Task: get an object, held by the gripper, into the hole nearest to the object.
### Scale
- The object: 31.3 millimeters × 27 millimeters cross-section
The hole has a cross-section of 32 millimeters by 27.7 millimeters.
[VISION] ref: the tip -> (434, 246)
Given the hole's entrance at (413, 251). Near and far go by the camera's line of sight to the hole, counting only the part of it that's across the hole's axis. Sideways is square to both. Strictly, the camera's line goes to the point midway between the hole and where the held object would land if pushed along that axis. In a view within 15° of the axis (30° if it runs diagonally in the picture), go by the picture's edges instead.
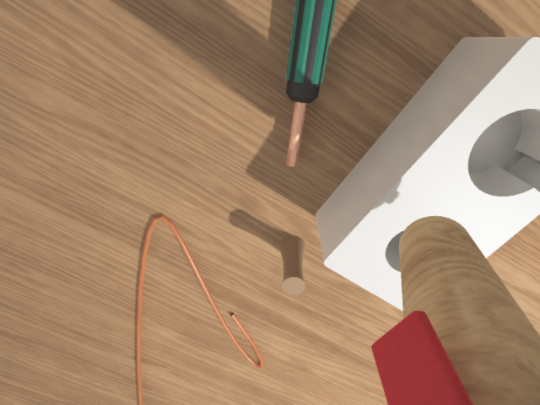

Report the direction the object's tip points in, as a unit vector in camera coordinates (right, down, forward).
[0.34, -0.23, 0.91]

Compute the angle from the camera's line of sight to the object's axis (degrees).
21

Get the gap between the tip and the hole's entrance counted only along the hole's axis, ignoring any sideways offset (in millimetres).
22.5

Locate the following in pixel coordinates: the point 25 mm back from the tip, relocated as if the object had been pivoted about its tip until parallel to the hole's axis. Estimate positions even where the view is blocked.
(464, 288)

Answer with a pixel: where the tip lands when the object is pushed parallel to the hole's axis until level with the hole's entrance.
(414, 219)

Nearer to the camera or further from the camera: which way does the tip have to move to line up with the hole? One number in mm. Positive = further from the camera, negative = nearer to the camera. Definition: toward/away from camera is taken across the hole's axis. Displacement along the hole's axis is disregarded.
16.4

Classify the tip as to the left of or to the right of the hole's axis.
Right

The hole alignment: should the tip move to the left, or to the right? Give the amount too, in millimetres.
8.4 mm left

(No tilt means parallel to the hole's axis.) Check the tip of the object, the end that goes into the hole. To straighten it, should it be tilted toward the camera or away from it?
Toward the camera

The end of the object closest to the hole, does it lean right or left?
It leans right.

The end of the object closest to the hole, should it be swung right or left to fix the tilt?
It should be swung left.

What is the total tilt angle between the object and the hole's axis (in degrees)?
22
